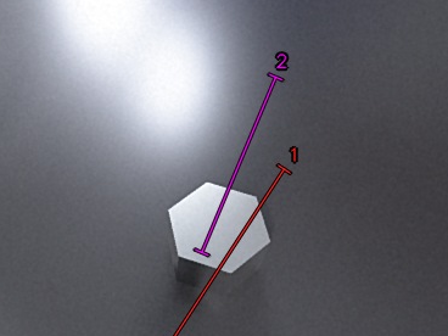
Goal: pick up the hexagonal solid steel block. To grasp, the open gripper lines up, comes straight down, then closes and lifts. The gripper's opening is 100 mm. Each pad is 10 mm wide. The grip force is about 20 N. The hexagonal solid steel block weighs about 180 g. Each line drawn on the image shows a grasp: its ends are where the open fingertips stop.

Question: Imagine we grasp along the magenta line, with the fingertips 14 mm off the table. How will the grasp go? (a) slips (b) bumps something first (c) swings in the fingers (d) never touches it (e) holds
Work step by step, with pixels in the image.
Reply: Open fingertips: (201, 252) and (275, 77)
Way in: a finger hits the hexagonal solid steel block at (216, 247).
Answer: b
